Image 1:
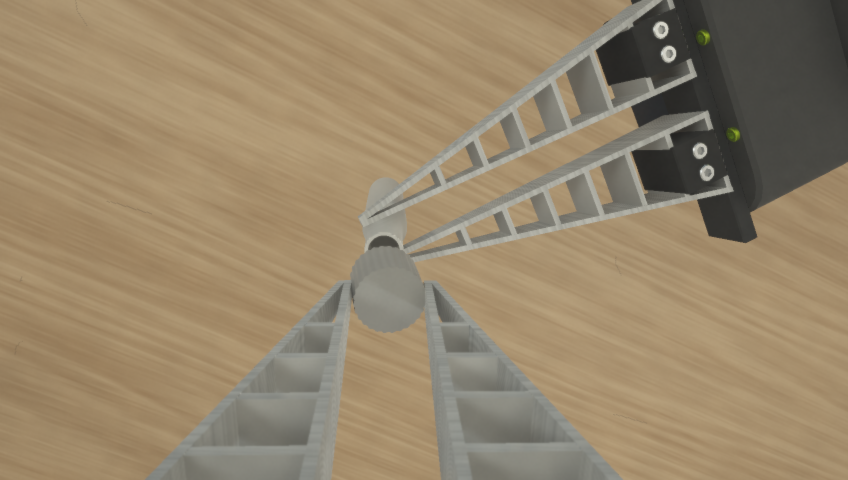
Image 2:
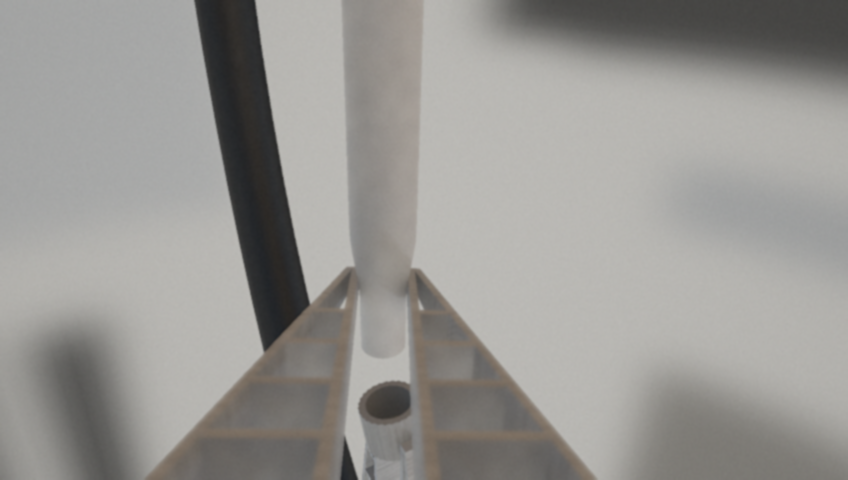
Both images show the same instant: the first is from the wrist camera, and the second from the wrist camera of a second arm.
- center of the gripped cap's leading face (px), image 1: (384, 277)
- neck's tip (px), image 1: (383, 251)
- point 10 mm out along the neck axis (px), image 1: (383, 259)
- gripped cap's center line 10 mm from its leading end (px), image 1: (388, 293)
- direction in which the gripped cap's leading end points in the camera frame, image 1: [-0.17, -0.36, 0.92]
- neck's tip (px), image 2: (383, 344)
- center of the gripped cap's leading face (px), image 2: (388, 401)
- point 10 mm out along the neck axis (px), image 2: (383, 372)
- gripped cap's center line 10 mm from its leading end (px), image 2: (394, 427)
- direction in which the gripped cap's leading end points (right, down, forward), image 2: [-0.13, -0.87, -0.47]
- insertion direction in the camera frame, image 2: [0.04, -0.85, -0.52]
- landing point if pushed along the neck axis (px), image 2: (389, 343)
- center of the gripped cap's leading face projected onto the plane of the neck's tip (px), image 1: (384, 256)
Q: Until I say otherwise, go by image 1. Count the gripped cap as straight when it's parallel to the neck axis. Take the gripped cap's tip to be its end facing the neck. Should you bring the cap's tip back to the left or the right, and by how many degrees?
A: The right, 6.5°
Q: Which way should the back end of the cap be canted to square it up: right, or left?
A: It should be canted left.
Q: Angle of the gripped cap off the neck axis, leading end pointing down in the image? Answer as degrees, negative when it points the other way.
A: -7.4
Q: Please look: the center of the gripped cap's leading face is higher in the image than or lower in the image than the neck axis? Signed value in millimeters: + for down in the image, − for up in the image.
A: +1.7
